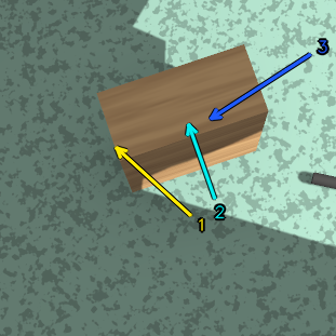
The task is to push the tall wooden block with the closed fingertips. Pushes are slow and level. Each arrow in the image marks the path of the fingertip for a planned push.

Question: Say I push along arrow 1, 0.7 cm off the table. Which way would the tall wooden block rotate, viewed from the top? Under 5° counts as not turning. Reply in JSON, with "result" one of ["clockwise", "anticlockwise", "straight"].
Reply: {"result": "clockwise"}
